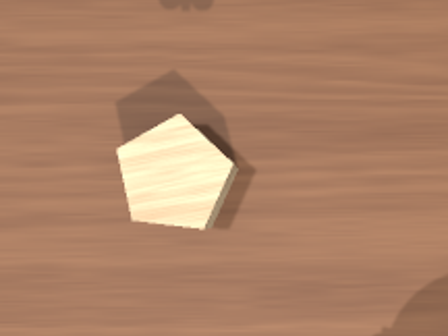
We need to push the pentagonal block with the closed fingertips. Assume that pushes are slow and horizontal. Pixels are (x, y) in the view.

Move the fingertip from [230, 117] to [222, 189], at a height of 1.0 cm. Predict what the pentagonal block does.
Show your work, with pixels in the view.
In the view, it goes mostly down.
The center of mass is at [179, 177].
The push's line passes right of the center of mass.
Pushing down, right of the center of mass, turns it clockwise.
Answer: It slides, and turns clockwise by about 35° (seen from above).
